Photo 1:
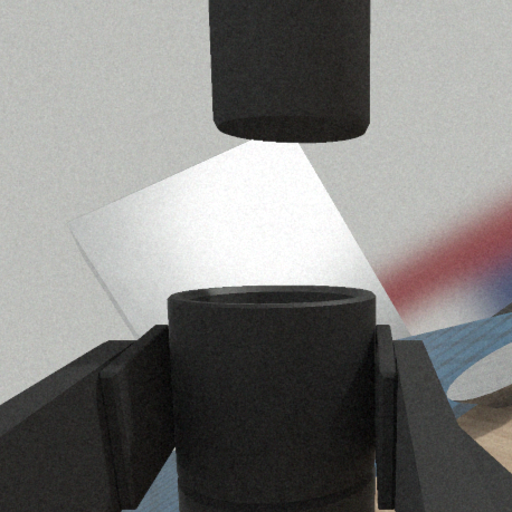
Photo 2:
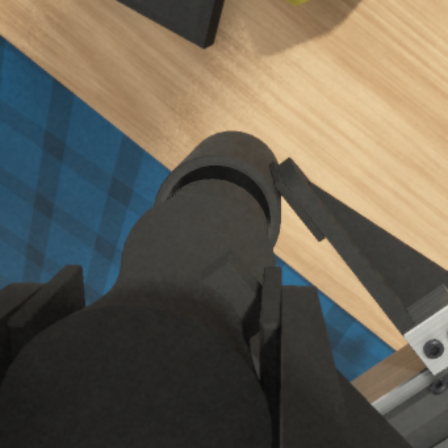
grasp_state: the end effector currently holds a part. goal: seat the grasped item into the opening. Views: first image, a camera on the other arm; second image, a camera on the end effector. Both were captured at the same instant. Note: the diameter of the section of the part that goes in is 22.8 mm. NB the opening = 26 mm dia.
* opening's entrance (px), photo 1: [274, 293]
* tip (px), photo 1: [292, 131]
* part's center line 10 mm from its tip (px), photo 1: [291, 59]
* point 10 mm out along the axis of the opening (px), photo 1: [272, 226]
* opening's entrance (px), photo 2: [216, 219]
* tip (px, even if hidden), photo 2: [213, 232]
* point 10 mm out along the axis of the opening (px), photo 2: [212, 229]
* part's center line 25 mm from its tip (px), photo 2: [199, 269]
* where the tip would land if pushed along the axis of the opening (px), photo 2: [223, 207]
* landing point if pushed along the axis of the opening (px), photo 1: [295, 292]
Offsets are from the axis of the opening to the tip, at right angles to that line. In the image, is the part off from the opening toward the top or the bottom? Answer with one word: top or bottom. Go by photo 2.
top
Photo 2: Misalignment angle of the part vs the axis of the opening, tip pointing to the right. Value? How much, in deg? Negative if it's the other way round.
0
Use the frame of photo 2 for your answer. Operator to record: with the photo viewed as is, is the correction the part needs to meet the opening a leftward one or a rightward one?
Leftward
